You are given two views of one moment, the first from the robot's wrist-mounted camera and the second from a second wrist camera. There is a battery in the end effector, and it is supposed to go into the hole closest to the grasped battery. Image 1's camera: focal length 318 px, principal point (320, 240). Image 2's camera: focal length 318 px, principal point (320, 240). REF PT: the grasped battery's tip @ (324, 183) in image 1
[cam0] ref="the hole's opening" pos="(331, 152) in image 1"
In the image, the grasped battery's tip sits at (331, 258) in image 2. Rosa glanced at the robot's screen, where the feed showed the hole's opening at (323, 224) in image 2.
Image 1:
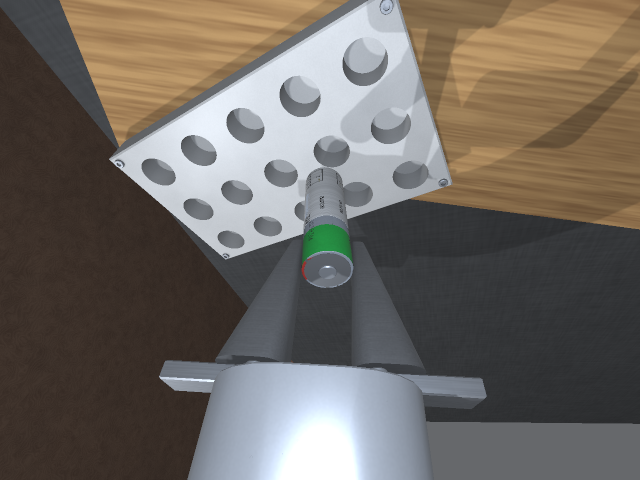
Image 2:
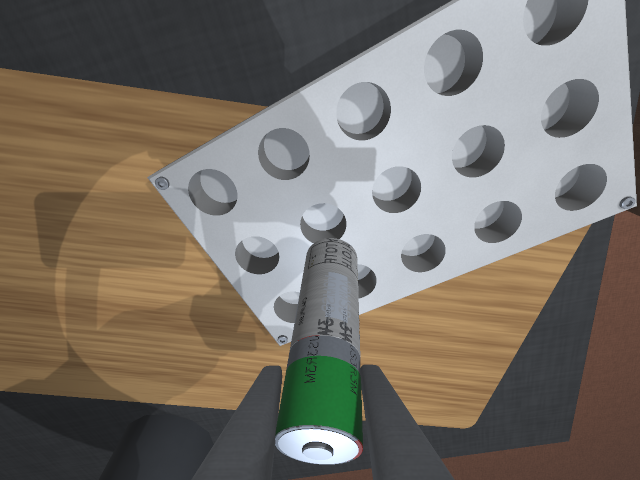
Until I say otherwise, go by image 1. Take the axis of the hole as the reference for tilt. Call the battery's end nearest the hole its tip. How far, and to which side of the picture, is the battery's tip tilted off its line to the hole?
3.9° to the left

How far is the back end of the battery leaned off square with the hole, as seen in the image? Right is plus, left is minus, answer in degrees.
3.9°

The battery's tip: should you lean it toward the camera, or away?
toward

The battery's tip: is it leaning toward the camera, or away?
away

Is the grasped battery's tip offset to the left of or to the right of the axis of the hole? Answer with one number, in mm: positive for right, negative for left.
-3.0

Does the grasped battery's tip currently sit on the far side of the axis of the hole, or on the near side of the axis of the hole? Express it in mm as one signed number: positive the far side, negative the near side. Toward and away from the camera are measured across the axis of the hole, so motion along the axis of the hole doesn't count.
0.2

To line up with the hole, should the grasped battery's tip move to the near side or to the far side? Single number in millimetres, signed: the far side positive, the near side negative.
-0.2
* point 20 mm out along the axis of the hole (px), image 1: (330, 170)
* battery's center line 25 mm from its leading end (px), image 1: (325, 208)
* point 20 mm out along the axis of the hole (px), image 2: (323, 243)
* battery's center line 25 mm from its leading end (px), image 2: (328, 303)
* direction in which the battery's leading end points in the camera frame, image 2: [0.08, -0.59, 0.81]
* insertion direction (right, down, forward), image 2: [0.00, -0.46, 0.89]
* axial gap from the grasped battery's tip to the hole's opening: 32.4 mm
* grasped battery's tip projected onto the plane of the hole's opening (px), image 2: (329, 225)
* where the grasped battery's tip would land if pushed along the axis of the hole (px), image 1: (327, 151)

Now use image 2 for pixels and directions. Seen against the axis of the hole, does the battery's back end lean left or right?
left

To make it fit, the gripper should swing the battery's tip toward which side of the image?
Left
